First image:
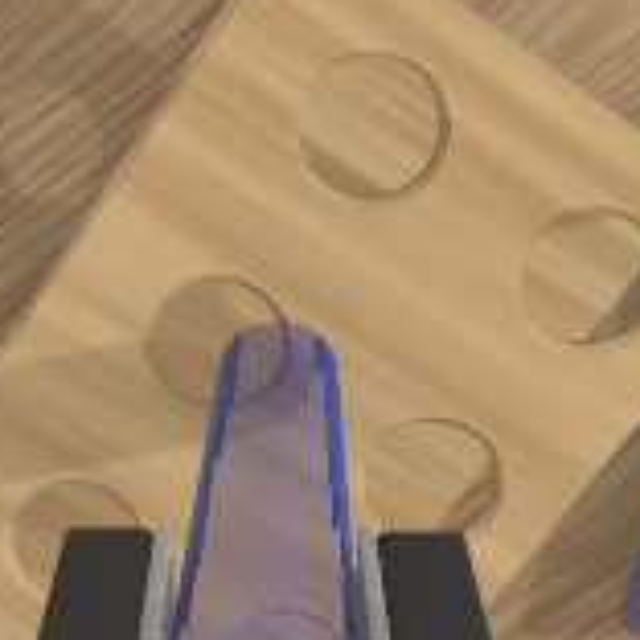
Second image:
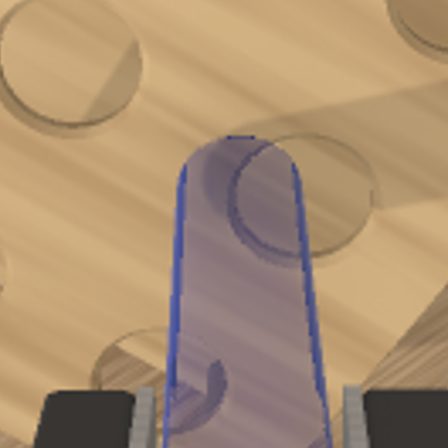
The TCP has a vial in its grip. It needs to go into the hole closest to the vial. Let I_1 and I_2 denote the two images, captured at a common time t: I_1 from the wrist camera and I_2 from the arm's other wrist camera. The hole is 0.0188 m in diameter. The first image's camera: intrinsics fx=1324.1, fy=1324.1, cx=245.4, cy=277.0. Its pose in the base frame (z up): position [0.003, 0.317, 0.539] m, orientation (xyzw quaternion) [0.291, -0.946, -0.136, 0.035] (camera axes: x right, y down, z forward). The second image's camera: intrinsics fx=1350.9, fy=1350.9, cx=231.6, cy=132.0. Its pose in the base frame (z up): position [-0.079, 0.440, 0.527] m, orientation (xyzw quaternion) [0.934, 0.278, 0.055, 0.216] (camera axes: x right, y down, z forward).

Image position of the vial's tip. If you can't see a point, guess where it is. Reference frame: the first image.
[278, 375]
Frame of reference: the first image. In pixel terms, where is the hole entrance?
[215, 348]
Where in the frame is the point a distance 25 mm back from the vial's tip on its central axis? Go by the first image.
[274, 448]
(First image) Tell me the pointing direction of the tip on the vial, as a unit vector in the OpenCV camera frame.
[0.04, -0.27, 0.96]
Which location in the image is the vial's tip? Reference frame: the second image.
[239, 188]
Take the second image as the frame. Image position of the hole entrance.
[304, 203]
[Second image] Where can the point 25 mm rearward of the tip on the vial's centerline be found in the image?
[242, 290]
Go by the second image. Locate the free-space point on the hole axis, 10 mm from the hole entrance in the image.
[306, 241]
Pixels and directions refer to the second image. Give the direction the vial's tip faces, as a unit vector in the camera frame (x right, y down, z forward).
[-0.01, -0.44, 0.90]
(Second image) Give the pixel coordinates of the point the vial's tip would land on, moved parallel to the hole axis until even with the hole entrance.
[239, 182]
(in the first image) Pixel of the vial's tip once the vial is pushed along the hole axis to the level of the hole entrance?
[278, 371]
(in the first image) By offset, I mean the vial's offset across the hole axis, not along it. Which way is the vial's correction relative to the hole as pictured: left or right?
Left
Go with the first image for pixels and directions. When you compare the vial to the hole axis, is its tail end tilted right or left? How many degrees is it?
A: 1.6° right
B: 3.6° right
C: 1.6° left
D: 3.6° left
C
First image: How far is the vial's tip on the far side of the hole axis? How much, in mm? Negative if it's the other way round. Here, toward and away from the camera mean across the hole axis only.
3.0
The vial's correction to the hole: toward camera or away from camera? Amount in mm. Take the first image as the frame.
Toward camera, 3.0 mm.
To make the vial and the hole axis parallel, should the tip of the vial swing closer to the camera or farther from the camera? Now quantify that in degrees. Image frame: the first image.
0.2° closer
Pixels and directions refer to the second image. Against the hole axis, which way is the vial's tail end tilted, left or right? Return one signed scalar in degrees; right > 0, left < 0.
1.5
